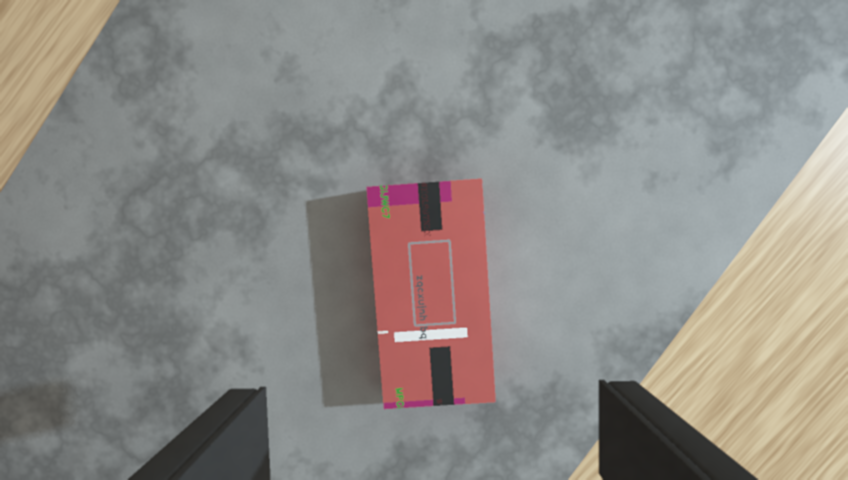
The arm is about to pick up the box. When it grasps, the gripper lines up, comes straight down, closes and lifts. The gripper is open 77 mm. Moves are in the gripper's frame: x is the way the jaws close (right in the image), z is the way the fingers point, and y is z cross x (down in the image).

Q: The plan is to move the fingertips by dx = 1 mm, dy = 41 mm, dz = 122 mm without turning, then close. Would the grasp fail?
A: No.

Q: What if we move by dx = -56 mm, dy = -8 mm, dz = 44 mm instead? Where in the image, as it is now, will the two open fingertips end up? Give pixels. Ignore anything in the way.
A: (153, 345) and (379, 341)

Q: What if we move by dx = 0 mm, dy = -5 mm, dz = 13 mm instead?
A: (286, 389) and (577, 383)

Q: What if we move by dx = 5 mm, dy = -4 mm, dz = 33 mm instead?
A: (324, 364) and (571, 359)
